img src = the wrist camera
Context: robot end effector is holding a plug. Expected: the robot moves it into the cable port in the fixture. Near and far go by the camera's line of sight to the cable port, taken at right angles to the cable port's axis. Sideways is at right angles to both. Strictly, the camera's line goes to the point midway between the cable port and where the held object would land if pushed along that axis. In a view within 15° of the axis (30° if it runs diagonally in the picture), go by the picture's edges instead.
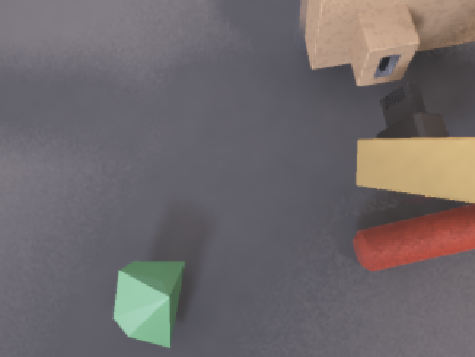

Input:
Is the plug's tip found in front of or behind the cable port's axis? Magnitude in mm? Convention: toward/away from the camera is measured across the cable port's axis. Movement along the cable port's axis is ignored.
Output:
4.3 mm in front

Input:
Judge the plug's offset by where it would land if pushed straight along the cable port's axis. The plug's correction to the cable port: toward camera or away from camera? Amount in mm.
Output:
Away from camera, 4.3 mm.

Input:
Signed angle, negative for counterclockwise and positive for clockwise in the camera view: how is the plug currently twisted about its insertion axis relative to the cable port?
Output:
28°

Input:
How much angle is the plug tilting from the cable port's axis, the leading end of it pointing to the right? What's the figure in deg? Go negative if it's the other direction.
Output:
1

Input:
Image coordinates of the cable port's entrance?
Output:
[386, 66]

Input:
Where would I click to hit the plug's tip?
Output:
[398, 91]

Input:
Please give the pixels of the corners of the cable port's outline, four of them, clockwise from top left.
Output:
[382, 57], [399, 54], [390, 74], [374, 77]

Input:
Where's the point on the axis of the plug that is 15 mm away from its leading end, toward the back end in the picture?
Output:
[412, 142]

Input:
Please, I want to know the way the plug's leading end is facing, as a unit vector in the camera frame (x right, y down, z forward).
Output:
[-0.06, -0.93, 0.36]

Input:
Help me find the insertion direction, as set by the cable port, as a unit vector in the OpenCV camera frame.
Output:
[-0.08, -0.93, 0.37]

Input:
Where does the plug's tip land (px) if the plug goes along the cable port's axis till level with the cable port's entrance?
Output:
[387, 58]

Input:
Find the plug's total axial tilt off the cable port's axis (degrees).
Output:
1
